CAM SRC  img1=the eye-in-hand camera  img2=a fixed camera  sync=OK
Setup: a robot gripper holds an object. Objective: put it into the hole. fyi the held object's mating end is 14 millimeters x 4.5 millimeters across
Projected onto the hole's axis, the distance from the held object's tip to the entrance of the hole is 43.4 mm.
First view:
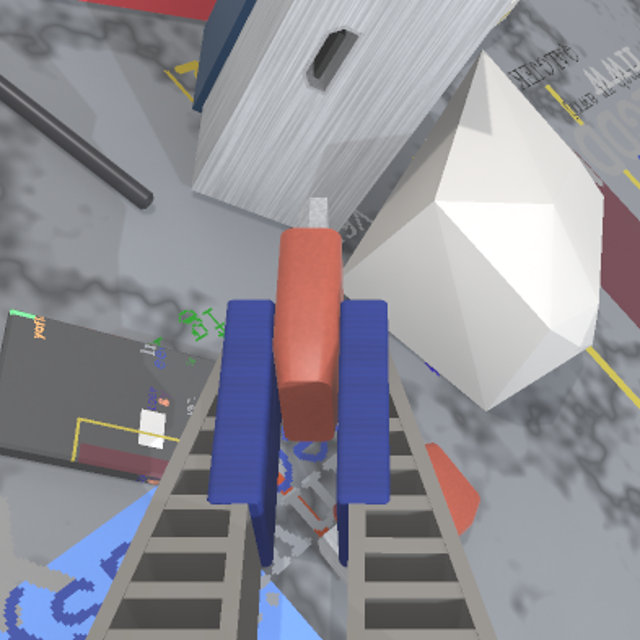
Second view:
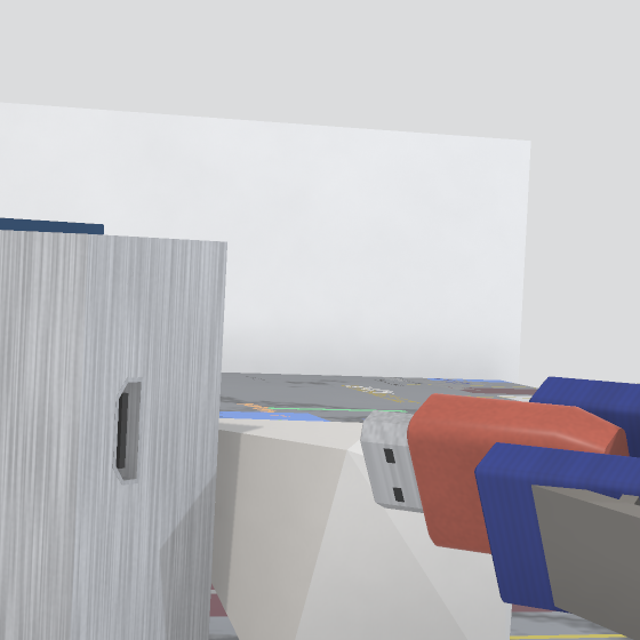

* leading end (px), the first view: (315, 227)
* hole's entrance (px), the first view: (329, 59)
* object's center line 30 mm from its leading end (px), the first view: (308, 379)
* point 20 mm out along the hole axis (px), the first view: (326, 132)
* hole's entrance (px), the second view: (128, 431)
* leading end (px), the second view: (374, 462)
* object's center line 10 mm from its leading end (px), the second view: (439, 470)
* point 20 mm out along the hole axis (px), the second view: (238, 444)
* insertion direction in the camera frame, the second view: [-0.85, -0.06, 0.52]
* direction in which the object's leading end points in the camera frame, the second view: [-0.85, -0.06, 0.52]
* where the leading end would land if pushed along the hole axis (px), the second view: (121, 432)
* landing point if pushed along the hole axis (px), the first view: (322, 56)

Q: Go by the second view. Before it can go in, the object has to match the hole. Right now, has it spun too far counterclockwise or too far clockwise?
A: counterclockwise

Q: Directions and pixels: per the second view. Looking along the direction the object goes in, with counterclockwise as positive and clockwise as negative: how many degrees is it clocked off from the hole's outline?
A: 28.5°

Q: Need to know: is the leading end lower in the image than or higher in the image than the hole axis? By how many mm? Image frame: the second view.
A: lower, 0.3 mm

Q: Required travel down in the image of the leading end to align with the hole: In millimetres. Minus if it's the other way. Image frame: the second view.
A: -0.3

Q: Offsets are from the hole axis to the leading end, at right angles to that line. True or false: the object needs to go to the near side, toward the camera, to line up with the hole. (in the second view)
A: False
